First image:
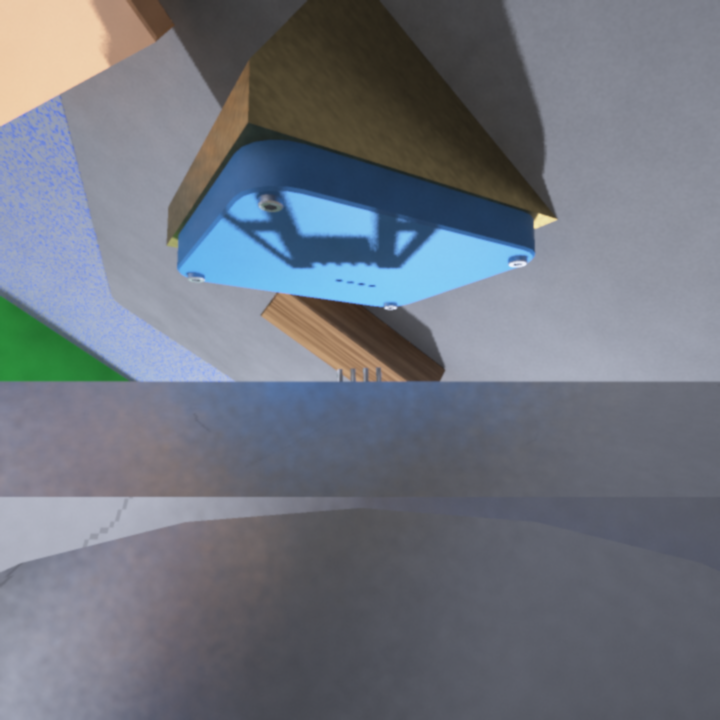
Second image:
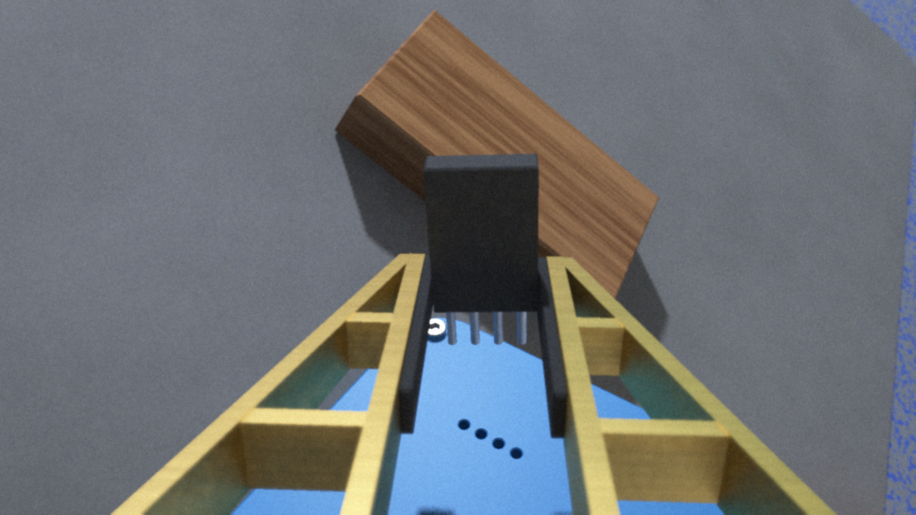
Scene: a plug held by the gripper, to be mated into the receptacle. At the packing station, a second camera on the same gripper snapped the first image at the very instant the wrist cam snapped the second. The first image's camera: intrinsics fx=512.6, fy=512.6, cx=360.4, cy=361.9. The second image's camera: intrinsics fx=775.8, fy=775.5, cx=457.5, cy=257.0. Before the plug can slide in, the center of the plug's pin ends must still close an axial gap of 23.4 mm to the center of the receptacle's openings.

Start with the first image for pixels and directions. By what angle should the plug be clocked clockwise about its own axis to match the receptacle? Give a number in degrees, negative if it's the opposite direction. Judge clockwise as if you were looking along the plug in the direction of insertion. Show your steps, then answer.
Across its tip, its midline runs from [337, 369] to [380, 367]
Matched to the receptacle, that would run from [340, 370] to [377, 366]
So it's rolled about 31° counterclockwise
So: 31

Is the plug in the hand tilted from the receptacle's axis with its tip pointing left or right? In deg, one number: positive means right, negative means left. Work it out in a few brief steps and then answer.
Tip at [359, 368]
10 mm back along its center line: [360, 404]
If it were straight, that would be at [359, 405]
The difference has a component of 1.7 px right
At about 3.68 px/mm, that's 1.7 / 3.68 = 0.5 mm
Its tail end leans asin(0.5 / 10) = 3° that way, so its tip points left
So: -3

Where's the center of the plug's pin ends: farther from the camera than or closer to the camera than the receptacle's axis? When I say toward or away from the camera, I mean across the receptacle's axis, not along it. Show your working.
The first image: tip at [359, 368], receptacle at [355, 283]
The second image: tip at [486, 342], receptacle at [489, 438]
Let g be the gap along the axis, d the offset away from the first image's camera, and s the offset to the right in the first image
s ≈ 0.9 mm
In the first image it looks 22.9 mm out along the axis: 0.96 g + 0.27 d = 22.9
In the second image it looks 14.3 mm out along the axis: 0.56 g + 0.83 d - 0.01 s = 14.3
Solving: g = 23.5 mm, d = 1.4 mm
So: Farther

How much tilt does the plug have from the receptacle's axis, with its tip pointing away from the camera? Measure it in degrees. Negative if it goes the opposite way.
-12
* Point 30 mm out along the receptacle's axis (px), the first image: [355, 392]
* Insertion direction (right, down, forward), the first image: [0.00, -0.99, 0.12]
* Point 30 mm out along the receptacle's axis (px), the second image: [493, 320]
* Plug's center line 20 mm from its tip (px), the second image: [483, 227]
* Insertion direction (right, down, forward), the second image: [0.01, 0.73, 0.68]
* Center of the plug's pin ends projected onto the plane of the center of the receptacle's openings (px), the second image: [484, 430]
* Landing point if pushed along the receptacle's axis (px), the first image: [359, 284]
